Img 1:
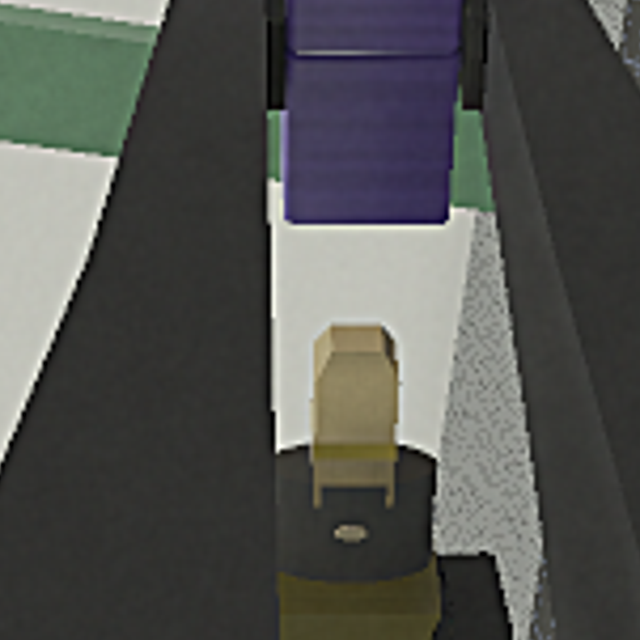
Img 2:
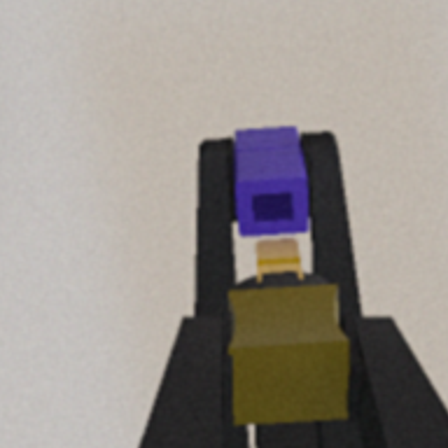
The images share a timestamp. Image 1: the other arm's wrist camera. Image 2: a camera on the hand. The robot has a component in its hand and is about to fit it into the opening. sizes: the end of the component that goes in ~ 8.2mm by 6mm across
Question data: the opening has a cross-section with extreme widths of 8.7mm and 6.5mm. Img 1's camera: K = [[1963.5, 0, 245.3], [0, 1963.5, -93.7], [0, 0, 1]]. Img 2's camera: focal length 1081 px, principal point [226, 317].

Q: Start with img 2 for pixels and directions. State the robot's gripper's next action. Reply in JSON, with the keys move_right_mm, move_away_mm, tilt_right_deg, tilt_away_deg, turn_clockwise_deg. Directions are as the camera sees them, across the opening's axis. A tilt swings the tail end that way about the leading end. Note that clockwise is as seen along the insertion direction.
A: {"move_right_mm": 0.0, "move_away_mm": 0.0, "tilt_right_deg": 0, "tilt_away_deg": 0, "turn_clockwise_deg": 0}
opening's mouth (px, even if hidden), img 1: [363, 180]
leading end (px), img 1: [357, 337]
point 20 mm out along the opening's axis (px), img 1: [357, 341]
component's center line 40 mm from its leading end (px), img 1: [346, 616]
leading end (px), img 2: [276, 247]
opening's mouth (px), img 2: [272, 207]
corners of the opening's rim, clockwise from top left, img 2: [251, 195], [292, 192], [293, 220], [253, 222]
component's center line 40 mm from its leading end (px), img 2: [287, 351]
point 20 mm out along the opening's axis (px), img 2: [276, 248]
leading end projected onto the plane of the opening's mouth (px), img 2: [272, 208]
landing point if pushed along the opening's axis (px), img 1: [363, 180]
